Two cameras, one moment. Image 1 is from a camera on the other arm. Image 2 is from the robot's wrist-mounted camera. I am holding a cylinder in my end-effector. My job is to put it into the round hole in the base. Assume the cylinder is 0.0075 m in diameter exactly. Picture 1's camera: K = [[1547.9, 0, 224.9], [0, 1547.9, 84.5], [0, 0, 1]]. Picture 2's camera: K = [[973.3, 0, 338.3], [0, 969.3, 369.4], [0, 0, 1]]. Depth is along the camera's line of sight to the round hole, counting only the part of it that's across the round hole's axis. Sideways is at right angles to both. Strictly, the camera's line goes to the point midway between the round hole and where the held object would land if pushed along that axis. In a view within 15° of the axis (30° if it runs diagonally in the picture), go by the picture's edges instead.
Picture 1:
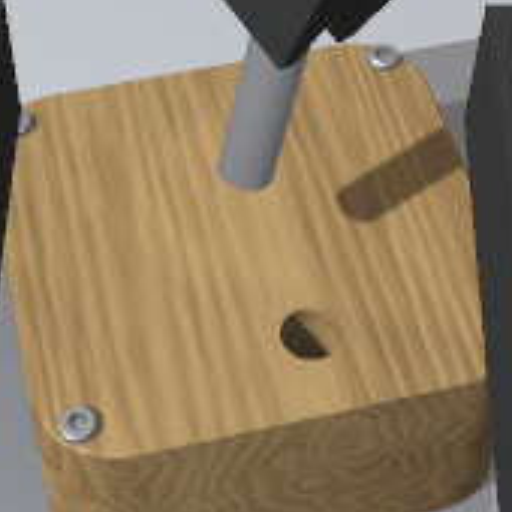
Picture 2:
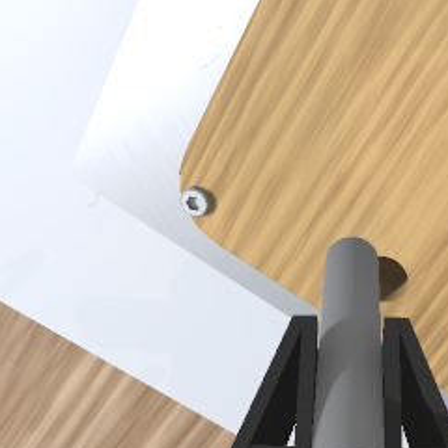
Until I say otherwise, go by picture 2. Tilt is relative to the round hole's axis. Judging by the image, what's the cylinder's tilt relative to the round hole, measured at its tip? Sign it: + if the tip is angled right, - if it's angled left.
-13°

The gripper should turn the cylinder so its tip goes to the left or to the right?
So the tip goes to the right.

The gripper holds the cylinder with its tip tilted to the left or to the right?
The tip is tilted to the left.

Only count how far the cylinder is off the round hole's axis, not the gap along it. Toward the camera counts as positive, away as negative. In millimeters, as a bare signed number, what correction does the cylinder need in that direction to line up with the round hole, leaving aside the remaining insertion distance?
-12.4

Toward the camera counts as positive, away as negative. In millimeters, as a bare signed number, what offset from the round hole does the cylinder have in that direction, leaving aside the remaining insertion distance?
12.4
